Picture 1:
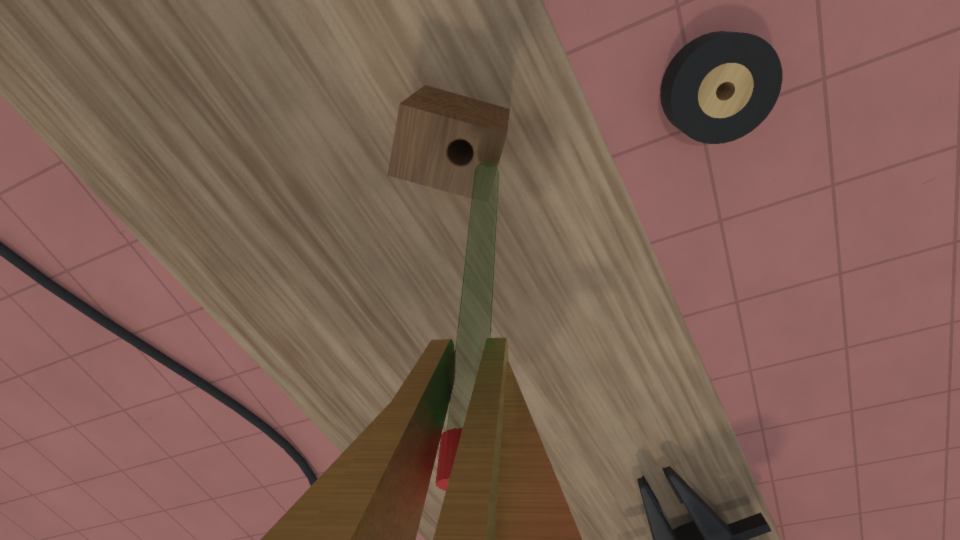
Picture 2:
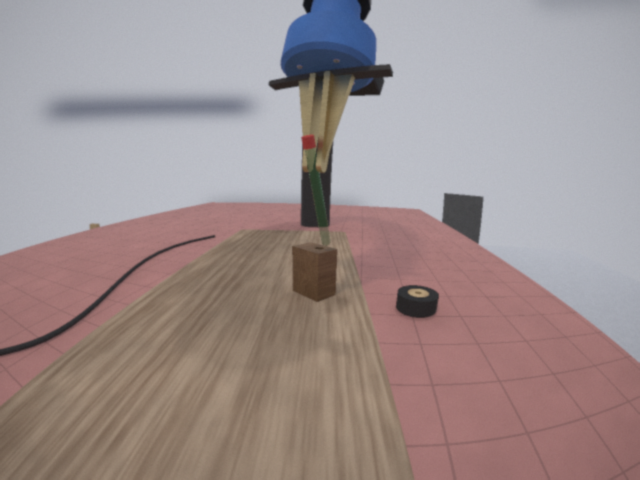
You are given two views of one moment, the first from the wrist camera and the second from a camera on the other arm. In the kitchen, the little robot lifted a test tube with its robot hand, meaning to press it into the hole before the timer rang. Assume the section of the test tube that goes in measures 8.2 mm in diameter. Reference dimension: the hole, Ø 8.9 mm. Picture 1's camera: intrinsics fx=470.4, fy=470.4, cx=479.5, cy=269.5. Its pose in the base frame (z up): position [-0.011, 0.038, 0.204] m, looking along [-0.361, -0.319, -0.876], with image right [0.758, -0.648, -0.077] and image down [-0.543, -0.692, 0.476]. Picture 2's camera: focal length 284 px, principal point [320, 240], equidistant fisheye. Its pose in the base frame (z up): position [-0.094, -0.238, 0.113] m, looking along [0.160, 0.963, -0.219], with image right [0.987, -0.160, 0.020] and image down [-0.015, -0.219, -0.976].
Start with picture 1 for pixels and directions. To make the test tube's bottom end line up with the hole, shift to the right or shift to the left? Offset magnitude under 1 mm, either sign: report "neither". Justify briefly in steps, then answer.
Leading end at [487, 167], hole at [460, 152]
Gap along the axis ≈ 4.9 mm
Pushed straight in, it lands at [488, 163]
Its miss has a component of 29.8 px to the right
Scale that way ≈ 2.97 px/mm
Offset = 29.8 / 2.97 = 10.0 mm
So: left

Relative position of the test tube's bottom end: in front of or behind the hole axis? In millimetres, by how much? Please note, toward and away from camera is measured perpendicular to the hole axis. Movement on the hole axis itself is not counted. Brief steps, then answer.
Picture 1: leading end at [487, 167], hole at [460, 152]
Picture 2: leading end at [326, 245], hole at [319, 248]
Let g be the gap along the axis, d the offset away from picture 1's camera, and s the offset to the right in picture 1
s ≈ 10.1 mm
In picture 1 it looks 0.4 mm out along the axis: 0.28 g + 0.96 d - 0.11 s = 0.4
In picture 2 it looks 2.9 mm out along the axis: 0.97 g - 0.16 d - 0.19 s = 2.9
Solving: g = 5.0 mm, d = 0.1 mm
So: 0.1 mm behind

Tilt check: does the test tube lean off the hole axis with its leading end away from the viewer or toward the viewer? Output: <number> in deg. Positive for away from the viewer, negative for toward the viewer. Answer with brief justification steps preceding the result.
If it were straight, the test tube would be seen about 17° from end-on
It's seen about 37° from end-on
Its rear end leans 37 - 17 = 20° away from the viewer, so its leading end points toward the viewer
So: -20
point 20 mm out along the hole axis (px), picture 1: [452, 170]
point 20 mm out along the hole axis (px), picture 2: [319, 227]
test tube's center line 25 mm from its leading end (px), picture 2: [322, 220]
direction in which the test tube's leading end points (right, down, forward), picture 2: [0.16, 0.85, 0.51]
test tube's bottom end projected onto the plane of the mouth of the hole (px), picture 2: [326, 250]
